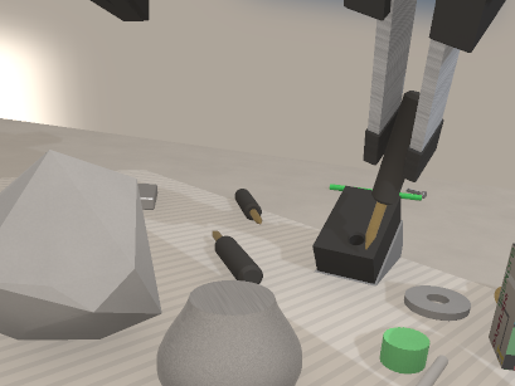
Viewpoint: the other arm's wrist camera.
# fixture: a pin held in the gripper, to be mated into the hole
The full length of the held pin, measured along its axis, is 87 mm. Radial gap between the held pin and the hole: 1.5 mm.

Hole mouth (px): [356, 238]
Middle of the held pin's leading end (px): [366, 249]
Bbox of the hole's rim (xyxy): [349, 233, 363, 244]
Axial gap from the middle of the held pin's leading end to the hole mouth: 5.3 mm
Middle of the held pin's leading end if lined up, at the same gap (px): [355, 232]
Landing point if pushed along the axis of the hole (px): [366, 255]
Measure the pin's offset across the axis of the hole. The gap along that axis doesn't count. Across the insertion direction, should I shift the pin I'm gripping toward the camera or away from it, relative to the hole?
I should shift it away from the camera.
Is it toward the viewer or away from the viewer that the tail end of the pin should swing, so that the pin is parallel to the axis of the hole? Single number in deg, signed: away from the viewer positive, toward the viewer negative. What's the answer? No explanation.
-18
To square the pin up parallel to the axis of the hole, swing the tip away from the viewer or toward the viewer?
Away
